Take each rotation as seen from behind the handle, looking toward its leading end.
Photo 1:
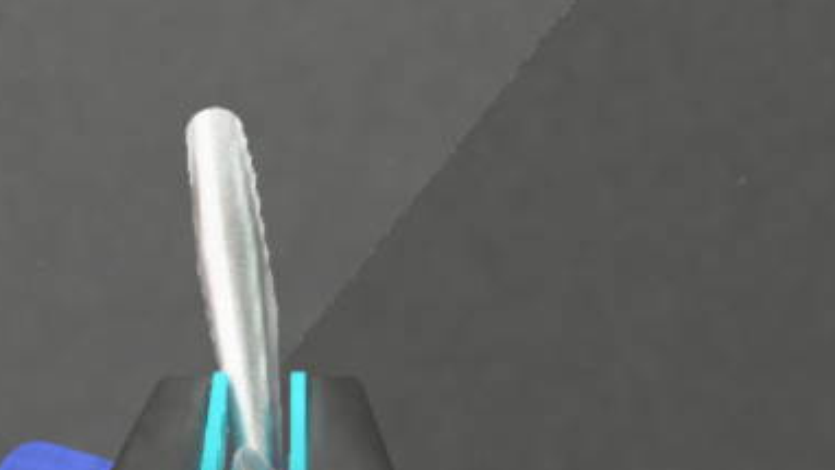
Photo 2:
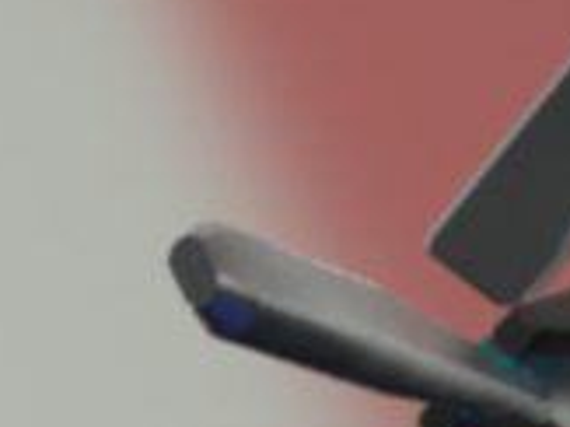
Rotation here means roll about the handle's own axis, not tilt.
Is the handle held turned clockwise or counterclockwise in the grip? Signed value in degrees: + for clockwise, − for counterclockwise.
-12.1
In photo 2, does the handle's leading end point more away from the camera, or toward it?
toward
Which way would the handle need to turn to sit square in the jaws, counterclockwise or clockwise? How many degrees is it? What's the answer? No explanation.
12.1° clockwise
